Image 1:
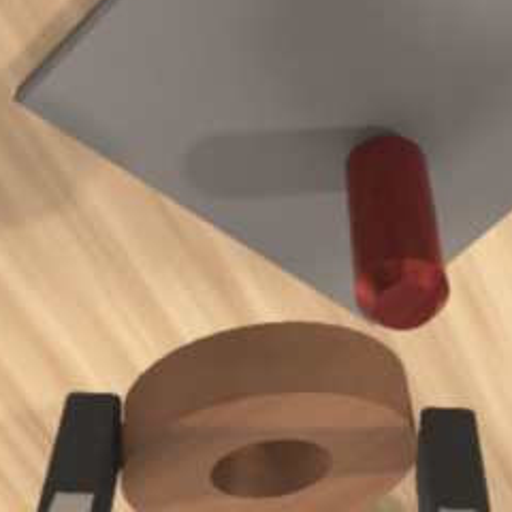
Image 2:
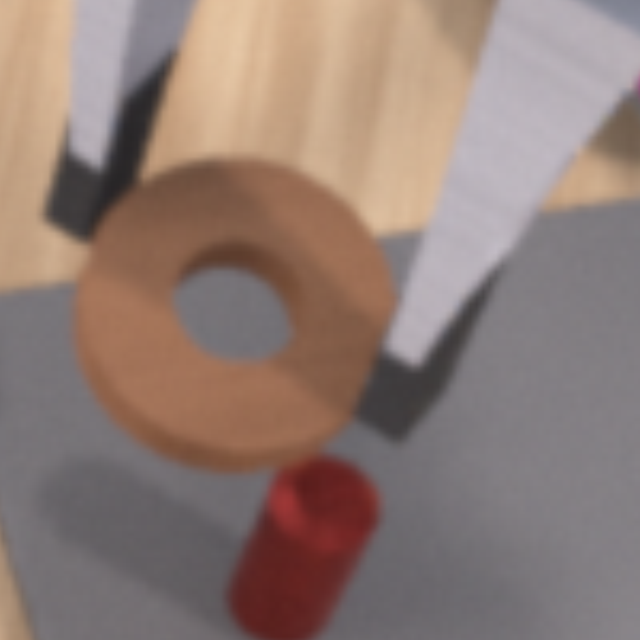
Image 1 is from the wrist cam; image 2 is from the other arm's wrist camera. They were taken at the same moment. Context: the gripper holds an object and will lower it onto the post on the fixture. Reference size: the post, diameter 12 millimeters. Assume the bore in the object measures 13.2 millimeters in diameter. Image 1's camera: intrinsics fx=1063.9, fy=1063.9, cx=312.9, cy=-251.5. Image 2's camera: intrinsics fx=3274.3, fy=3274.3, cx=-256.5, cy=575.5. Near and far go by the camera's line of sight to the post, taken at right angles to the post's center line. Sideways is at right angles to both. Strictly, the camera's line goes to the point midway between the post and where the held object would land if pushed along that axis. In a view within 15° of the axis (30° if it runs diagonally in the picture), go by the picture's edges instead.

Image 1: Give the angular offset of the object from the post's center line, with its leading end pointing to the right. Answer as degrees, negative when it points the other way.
-4.2

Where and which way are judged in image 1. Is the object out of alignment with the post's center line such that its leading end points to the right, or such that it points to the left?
Left

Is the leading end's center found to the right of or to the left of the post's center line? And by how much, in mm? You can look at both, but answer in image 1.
Left, 16.9 mm

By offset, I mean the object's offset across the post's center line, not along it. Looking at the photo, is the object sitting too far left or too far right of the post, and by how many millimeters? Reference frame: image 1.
Too far left, 16.9 mm

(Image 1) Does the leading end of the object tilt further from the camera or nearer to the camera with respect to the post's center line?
Nearer

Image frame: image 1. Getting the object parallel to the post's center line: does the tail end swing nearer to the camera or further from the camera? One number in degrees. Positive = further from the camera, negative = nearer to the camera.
-11.8
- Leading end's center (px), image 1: x=266, y=397
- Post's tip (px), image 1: x=404, y=307
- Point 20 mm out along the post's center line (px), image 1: x=425, y=468
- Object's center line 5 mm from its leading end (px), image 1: x=270, y=446
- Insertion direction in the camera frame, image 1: [-0.03, -0.37, 0.93]
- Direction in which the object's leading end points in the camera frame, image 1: [-0.12, -0.55, 0.83]
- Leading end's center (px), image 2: x=226, y=328
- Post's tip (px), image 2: x=330, y=491
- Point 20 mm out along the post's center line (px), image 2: x=378, y=387
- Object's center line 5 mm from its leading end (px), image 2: x=234, y=309
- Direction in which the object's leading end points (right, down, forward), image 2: [-0.04, 0.30, 0.95]
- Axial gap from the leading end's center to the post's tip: 12.7 mm
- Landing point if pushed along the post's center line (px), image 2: x=200, y=394
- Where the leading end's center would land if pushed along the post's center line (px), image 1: x=266, y=301
